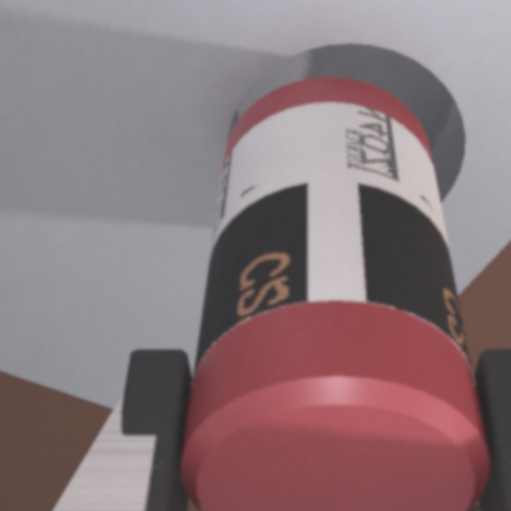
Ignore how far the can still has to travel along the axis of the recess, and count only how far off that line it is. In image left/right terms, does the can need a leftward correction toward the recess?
No

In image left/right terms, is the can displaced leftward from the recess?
Yes
